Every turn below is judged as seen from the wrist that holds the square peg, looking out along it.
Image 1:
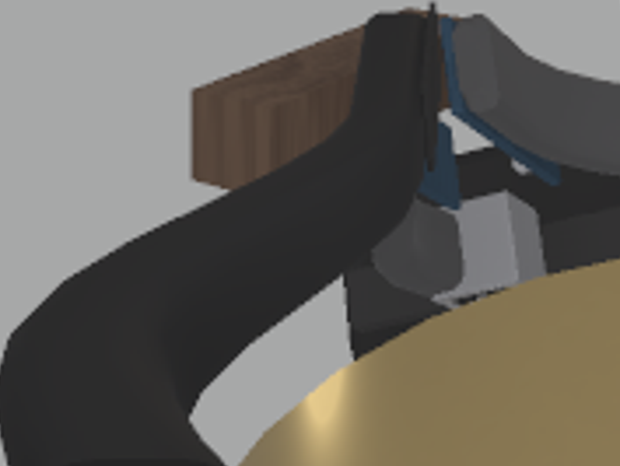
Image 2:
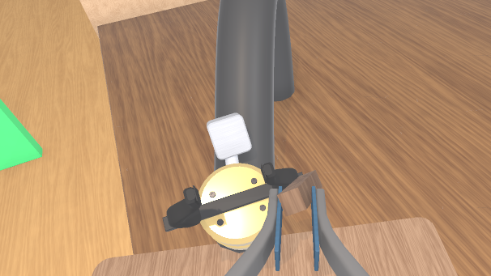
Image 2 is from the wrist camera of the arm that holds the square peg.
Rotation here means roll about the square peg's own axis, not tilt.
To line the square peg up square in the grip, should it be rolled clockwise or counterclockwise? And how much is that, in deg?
clockwise, 23°
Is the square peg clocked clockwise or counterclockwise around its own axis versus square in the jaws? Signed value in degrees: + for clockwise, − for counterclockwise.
-23
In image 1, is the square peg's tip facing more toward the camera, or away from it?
toward
